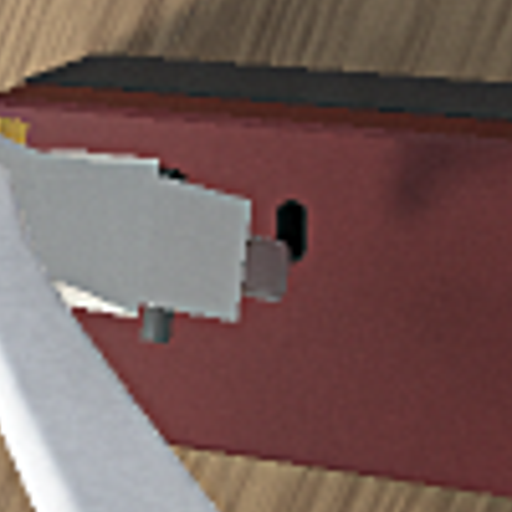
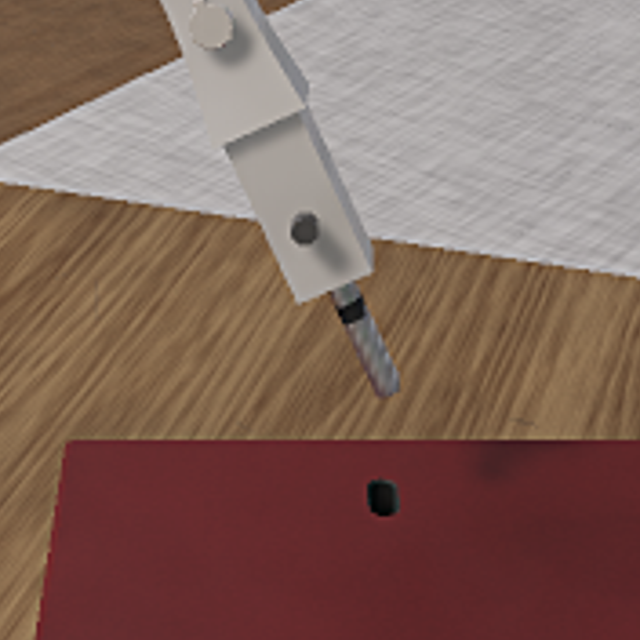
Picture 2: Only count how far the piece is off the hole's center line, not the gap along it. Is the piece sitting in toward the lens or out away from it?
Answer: in

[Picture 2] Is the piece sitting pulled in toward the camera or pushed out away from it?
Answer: Pulled in toward the camera, 1.8 mm.

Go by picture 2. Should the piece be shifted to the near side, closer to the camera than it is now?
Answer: No

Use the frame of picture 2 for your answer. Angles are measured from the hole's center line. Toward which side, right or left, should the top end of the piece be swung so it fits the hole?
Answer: right

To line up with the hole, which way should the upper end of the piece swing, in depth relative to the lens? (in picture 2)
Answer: Toward the lens

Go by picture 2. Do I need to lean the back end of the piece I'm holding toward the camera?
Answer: Yes.

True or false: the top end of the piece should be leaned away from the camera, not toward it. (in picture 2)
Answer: False
